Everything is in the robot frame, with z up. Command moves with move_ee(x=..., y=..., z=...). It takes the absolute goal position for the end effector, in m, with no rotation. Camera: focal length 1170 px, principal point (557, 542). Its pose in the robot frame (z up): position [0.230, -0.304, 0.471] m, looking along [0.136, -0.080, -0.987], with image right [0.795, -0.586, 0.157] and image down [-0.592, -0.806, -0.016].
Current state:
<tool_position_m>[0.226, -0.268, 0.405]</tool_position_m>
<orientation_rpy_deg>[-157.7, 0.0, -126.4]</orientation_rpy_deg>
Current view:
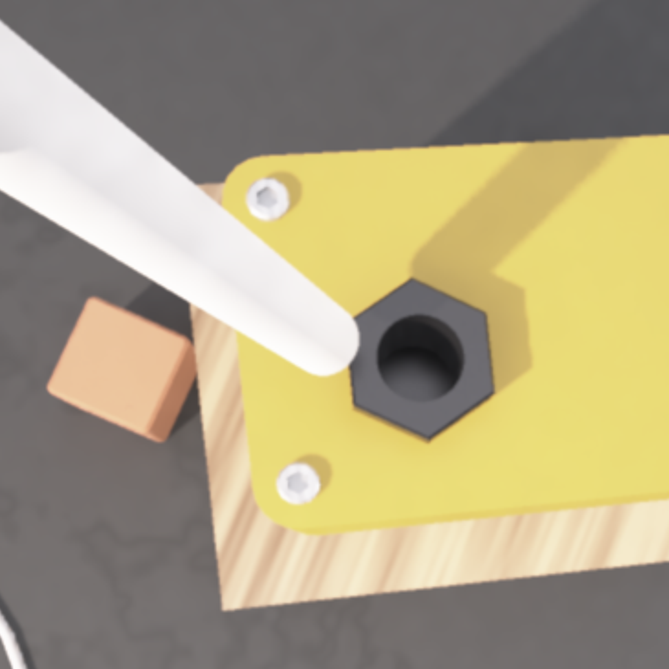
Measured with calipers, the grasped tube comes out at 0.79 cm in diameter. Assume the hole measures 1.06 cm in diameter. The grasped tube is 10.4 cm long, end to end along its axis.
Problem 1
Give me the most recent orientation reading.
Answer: [-157.7, 0.0, -126.4]
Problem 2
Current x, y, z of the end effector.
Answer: [0.226, -0.268, 0.405]
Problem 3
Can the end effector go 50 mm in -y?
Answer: move_ee(x=0.226, y=-0.318, z=0.405)
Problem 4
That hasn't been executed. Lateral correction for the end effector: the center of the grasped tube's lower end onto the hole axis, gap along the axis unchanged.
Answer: move_ee(x=0.235, y=-0.275, z=0.405)
